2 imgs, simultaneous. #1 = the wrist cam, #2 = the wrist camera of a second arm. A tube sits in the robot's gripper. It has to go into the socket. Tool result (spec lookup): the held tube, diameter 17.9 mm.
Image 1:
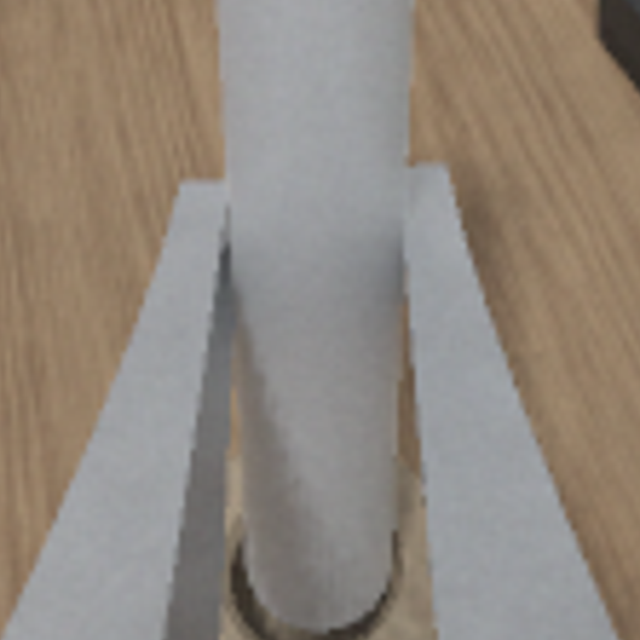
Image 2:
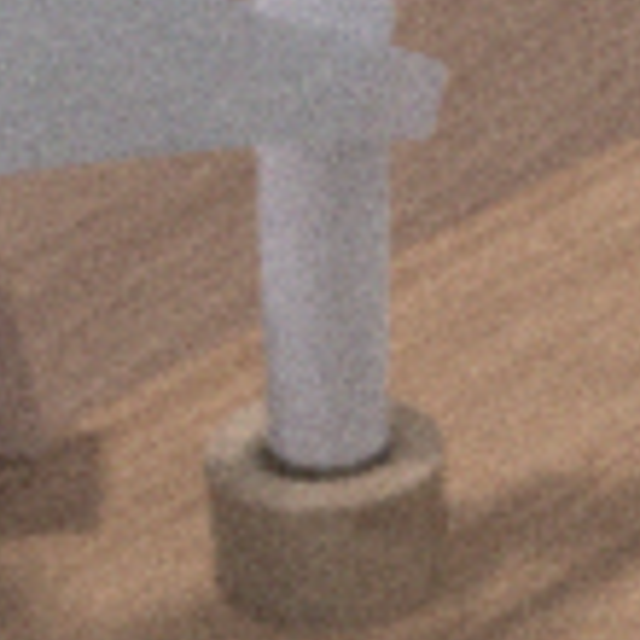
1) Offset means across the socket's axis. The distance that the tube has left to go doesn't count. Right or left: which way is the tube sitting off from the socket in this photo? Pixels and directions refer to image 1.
right
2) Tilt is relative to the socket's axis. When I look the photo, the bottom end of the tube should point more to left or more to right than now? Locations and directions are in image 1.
right
